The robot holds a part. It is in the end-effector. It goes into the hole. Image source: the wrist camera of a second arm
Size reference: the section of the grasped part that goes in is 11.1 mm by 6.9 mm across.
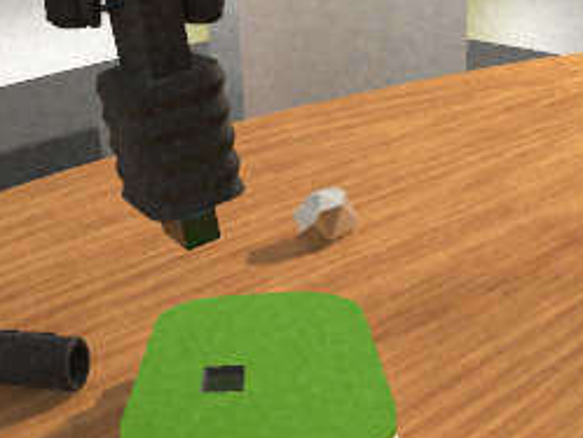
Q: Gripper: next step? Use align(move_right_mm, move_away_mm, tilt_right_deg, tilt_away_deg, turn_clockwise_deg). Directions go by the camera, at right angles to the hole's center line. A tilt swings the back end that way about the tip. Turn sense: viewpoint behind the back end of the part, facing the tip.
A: align(3.7, -1.8, 7, 12, 29)

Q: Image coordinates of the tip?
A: [191, 235]

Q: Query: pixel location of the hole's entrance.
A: [223, 378]

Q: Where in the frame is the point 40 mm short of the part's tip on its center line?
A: [147, 29]

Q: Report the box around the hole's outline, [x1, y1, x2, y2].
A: [203, 366, 241, 391]

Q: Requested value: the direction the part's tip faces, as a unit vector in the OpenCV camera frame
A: [0.14, 0.77, 0.63]

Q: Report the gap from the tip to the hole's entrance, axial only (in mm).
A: 28.9 mm

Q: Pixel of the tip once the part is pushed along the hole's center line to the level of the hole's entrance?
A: [204, 376]

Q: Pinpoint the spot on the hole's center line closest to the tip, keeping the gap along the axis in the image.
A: [211, 236]

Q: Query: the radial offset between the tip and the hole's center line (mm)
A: 4.1 mm

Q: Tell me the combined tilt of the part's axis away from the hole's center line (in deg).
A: 14°
